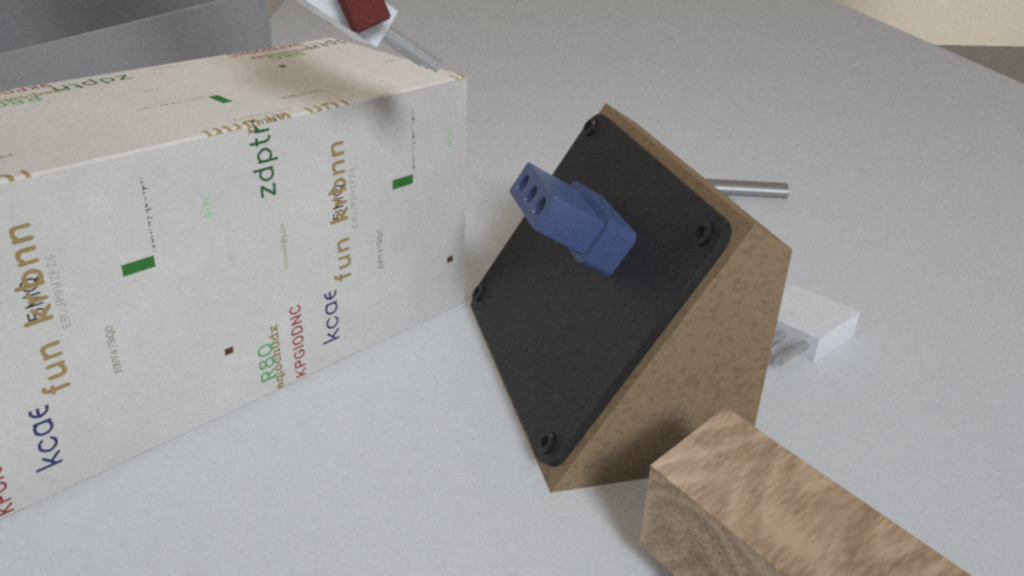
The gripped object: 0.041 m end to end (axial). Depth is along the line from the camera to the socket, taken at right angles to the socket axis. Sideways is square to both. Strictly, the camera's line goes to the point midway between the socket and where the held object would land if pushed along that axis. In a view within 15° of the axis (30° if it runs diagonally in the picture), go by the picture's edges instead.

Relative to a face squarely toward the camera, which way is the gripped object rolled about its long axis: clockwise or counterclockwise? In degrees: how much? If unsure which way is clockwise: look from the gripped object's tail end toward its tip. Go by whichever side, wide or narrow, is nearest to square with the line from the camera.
4 degrees counterclockwise

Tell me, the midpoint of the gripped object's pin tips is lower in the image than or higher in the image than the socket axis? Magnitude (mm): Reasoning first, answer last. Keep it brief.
Tip at [430, 63], socket at [530, 193]
Gap along the axis ≈ 40.0 mm
Pushed straight in, it lands at [561, 142]
Its miss has a component of 60.0 px up in the image
Scale that way ≈ 3.89 px/mm
Offset = 60.0 / 3.89 = 15.4 mm
So: 15.4 mm higher

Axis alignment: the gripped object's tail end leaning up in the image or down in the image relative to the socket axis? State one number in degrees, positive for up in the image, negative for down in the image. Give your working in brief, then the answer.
Tip at [430, 63]
10 mm back along its center line: [395, 39]
If it were straight, that would be at [394, 41]
The difference has a component of 2.2 px up in the image
At about 4.38 px/mm, that's 2.2 / 4.38 = 0.5 mm
Its tail end leans asin(0.5 / 10) = 3° that way, so its tip points down in the image
So: 3

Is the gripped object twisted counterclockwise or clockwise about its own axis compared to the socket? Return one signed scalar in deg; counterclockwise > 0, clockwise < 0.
10

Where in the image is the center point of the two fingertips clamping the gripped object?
[357, 21]

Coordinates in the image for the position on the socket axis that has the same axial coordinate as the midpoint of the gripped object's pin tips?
[398, 120]

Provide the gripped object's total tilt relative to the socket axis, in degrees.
3
